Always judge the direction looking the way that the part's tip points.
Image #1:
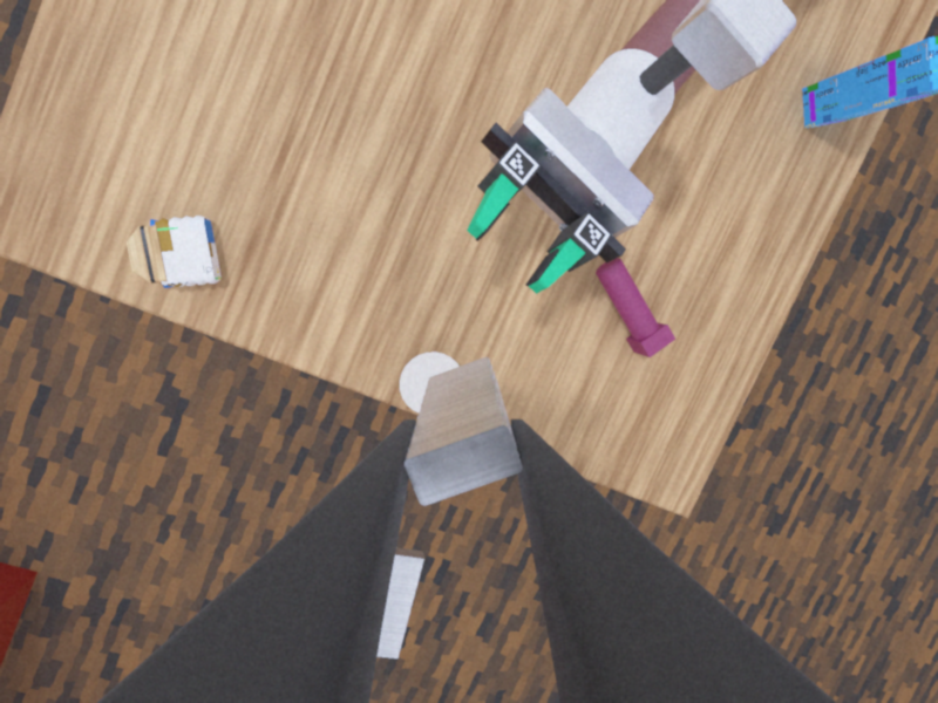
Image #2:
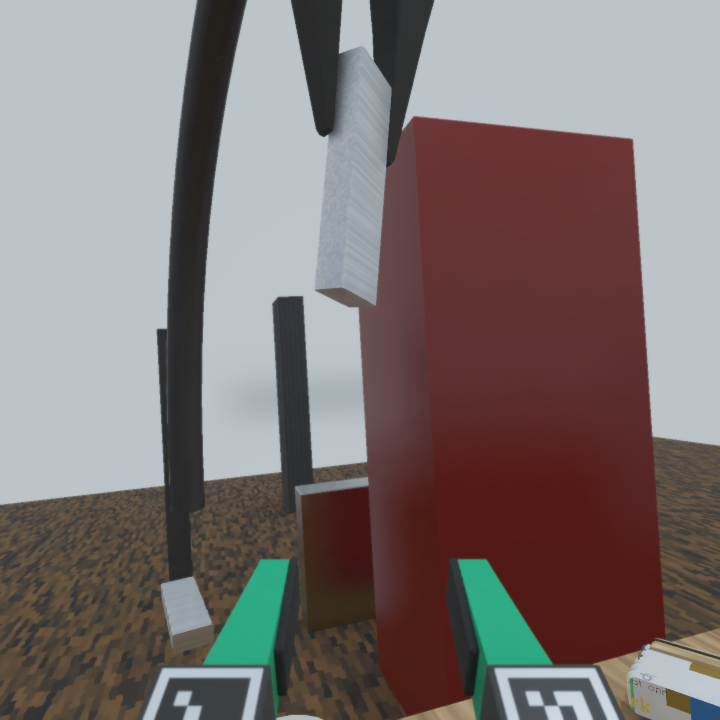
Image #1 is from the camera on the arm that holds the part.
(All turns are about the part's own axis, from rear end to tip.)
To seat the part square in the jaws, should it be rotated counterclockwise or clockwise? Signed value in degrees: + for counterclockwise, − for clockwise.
-20

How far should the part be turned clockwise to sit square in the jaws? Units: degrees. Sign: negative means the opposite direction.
+20
